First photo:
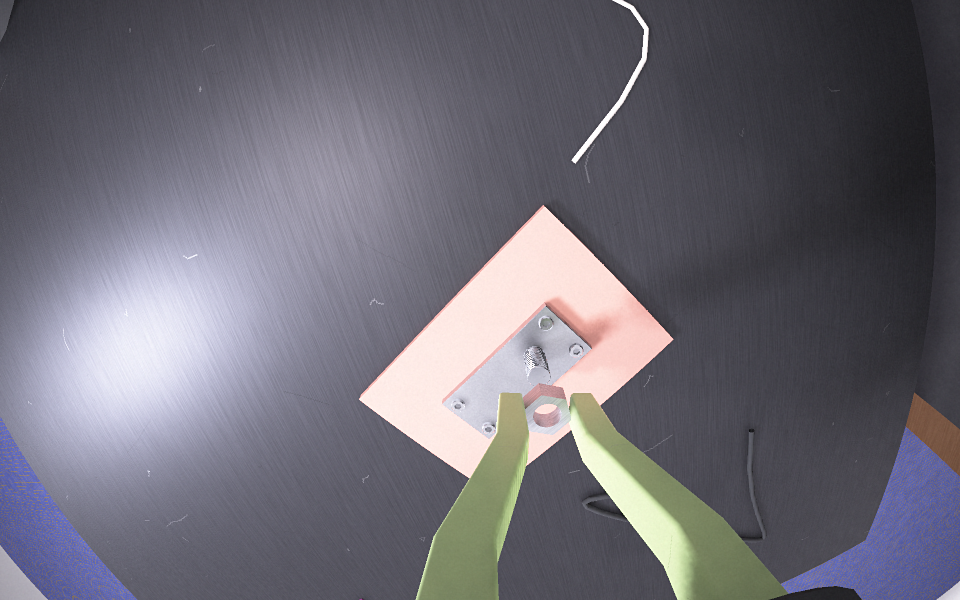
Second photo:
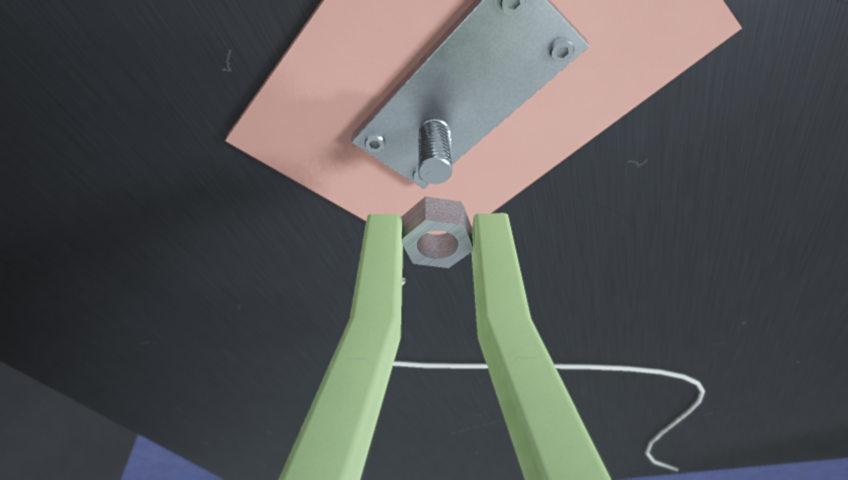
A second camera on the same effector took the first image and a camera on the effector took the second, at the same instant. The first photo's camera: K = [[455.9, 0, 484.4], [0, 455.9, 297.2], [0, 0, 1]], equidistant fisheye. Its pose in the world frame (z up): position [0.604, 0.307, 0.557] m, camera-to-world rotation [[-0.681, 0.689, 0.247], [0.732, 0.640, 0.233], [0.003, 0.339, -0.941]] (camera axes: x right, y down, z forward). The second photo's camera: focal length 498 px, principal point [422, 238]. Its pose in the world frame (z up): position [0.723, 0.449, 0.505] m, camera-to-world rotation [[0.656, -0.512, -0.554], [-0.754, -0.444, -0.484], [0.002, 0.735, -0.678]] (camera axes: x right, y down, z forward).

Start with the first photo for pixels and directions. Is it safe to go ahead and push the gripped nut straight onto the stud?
Yes. It's lined up and straight, so slide it straight on.
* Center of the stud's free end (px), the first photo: [539, 377]
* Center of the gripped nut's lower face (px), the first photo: [544, 402]
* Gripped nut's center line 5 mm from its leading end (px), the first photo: [546, 410]
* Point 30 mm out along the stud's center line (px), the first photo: [548, 419]
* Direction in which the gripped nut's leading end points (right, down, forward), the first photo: [0.00, -0.35, 0.94]
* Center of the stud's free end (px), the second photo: [435, 172]
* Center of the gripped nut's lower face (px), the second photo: [436, 220]
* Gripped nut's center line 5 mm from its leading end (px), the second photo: [437, 234]
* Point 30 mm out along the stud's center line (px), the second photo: [437, 252]
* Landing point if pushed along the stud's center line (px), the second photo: [435, 172]
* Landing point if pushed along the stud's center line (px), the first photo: [539, 377]
